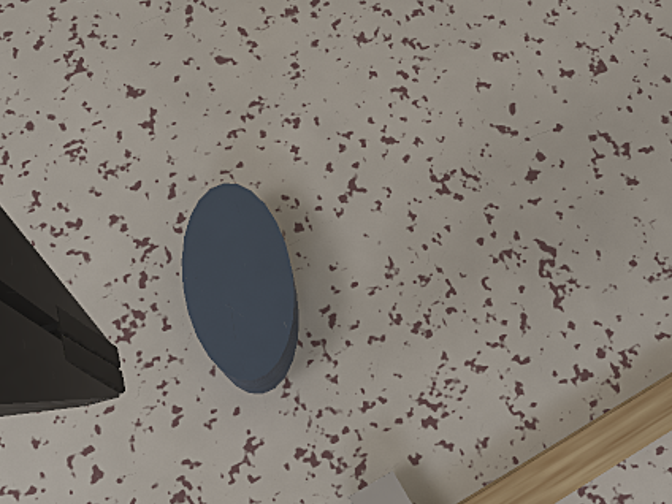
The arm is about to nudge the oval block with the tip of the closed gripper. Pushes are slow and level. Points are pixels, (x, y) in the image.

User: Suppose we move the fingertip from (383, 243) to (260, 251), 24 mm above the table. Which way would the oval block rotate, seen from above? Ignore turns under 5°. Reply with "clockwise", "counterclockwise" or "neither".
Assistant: counterclockwise
